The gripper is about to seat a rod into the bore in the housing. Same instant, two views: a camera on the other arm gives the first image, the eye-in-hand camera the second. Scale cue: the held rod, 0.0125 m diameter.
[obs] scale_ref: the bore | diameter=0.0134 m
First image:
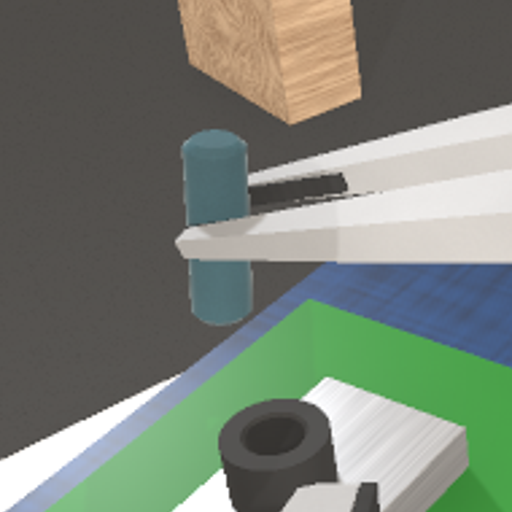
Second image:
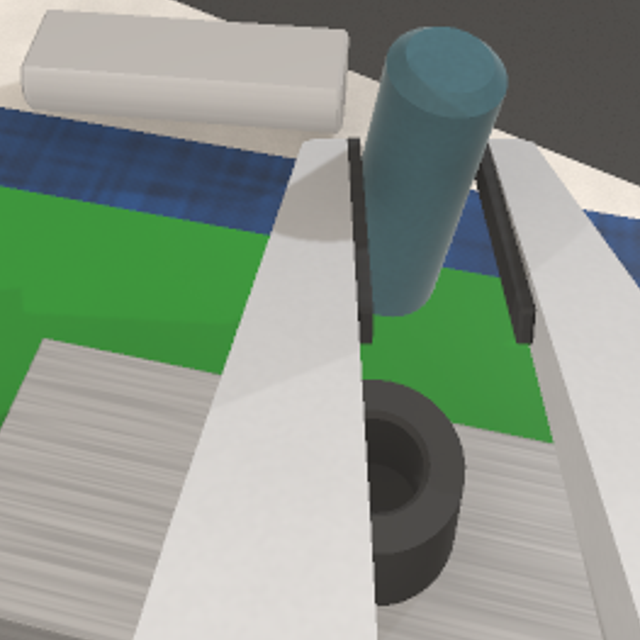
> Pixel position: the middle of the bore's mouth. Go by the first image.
[274, 433]
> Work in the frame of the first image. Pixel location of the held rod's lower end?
[222, 314]
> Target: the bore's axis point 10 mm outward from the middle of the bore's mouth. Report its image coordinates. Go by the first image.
[268, 398]
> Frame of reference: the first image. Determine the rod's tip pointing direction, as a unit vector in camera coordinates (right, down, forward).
[-0.08, 0.88, 0.47]
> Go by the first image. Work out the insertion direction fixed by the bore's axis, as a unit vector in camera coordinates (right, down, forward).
[0.02, 0.83, 0.56]
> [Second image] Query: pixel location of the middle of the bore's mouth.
[375, 461]
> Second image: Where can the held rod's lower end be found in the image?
[383, 278]
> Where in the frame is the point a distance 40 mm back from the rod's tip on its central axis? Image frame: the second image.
[449, 61]
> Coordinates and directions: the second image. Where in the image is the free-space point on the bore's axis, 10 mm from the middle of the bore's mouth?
[378, 423]
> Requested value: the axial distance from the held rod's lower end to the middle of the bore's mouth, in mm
30.9 mm
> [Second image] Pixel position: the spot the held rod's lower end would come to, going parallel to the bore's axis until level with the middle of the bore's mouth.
[374, 409]
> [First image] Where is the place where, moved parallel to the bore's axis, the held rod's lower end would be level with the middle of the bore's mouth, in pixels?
[244, 426]
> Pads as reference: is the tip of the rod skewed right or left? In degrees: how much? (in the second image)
Left, 7°
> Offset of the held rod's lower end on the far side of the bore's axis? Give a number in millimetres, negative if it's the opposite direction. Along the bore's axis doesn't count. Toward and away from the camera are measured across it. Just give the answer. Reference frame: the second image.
+7.5
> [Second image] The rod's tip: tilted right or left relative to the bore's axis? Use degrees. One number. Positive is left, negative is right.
+8
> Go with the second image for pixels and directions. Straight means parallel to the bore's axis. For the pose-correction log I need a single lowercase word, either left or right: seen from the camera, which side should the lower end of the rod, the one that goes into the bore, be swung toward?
right
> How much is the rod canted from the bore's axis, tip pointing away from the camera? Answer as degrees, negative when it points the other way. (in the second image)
+3
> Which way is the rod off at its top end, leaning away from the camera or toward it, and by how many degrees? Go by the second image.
Toward the camera, 3°
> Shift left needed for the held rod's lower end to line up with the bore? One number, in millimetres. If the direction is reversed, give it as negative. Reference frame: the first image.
-6.1
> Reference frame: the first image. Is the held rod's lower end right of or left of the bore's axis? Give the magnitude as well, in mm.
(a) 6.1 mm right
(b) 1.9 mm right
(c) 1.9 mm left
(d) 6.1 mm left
d
